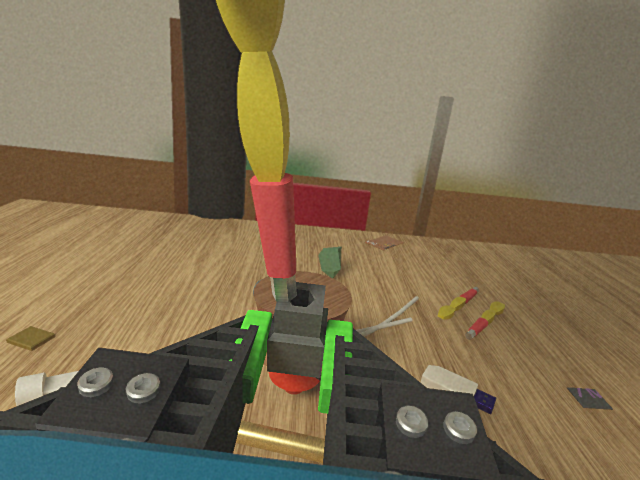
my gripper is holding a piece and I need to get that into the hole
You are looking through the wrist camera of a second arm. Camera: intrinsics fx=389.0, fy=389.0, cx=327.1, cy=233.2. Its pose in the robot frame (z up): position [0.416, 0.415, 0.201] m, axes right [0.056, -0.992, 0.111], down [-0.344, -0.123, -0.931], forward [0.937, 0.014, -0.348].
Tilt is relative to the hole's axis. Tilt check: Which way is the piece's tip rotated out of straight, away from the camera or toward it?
The tip is rotated 6° toward the camera.
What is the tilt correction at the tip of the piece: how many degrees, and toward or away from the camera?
6° away from the camera
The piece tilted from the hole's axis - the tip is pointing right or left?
right
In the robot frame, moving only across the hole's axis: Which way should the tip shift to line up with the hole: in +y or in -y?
-y
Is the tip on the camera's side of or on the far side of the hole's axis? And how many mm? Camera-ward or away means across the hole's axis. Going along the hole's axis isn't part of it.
0 mm
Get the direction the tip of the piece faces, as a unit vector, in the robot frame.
[0.16, -0.14, -0.98]
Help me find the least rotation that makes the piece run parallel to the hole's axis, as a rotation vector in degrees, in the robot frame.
[8, -6, 2]
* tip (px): x=284, y=295
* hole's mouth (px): x=301, y=296
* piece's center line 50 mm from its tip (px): x=260, y=80
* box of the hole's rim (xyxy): [288, 288, 314, 306]
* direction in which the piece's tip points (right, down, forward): [0.04, 0.87, 0.49]
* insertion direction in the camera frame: [-0.09, 0.81, 0.58]
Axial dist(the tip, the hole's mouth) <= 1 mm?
yes
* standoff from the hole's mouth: 1 mm
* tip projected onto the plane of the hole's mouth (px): x=284, y=297
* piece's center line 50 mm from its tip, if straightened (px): x=293, y=87
